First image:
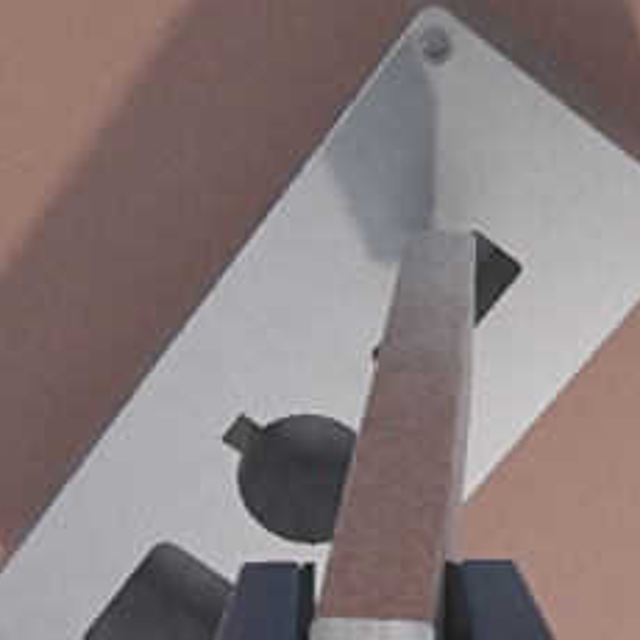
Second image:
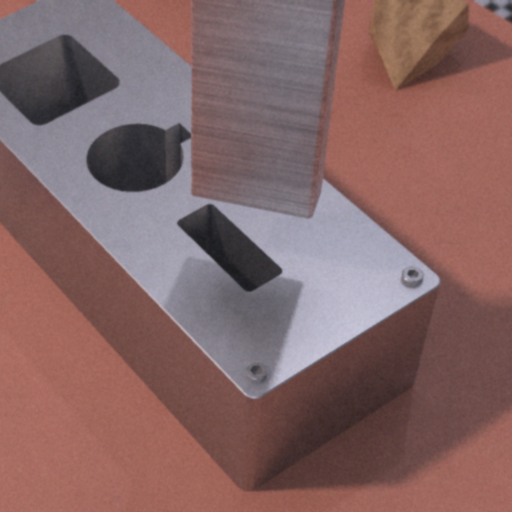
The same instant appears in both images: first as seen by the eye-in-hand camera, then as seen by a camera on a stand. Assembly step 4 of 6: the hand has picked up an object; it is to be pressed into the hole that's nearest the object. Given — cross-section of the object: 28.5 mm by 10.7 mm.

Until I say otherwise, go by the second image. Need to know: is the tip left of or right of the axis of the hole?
Right
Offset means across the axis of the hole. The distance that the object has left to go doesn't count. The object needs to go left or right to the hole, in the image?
Left
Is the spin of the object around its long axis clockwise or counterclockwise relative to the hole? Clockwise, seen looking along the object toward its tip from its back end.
Counterclockwise
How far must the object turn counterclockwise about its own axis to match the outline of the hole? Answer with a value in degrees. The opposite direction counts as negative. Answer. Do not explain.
-36
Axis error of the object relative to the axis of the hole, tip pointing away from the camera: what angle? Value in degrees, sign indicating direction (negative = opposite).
-1
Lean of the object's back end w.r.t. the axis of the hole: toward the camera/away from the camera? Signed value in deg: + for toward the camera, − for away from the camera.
-1
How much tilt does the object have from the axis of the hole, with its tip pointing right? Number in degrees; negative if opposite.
0
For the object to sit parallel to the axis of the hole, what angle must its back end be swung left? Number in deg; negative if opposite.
0
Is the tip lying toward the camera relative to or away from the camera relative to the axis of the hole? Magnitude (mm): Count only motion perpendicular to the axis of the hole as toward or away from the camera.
Toward, 0.7 mm
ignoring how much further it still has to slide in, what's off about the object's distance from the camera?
it's too close
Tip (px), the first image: (439, 319)
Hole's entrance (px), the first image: (445, 312)
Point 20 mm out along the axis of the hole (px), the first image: (442, 354)
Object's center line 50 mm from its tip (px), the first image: (419, 451)
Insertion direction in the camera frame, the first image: [0.03, -0.39, 0.92]
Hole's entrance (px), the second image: (228, 246)
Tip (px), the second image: (255, 191)
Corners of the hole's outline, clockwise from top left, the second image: (174, 222), (210, 202), (285, 271), (248, 293)
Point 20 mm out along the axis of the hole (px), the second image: (231, 188)
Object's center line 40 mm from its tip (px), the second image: (264, 48)
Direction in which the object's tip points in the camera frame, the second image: [0.07, 0.60, 0.80]
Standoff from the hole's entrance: 19.9 mm
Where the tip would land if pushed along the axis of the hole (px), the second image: (252, 249)
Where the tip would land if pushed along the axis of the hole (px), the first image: (443, 280)
